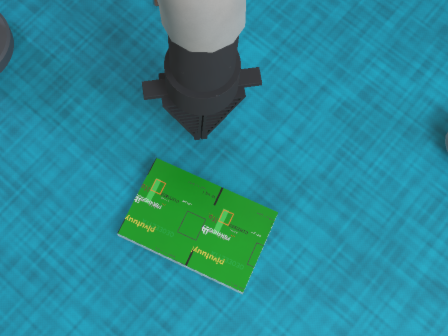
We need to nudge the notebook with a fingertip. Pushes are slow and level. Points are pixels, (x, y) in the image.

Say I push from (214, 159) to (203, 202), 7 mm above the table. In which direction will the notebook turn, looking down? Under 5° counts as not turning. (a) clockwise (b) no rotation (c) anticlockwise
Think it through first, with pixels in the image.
In the image, it goes mostly down.
The center of mass is at (198, 224).
The push's line passes through the center of mass.
Pushing down, through the center of mass, slides it with almost no turn.
Answer: b
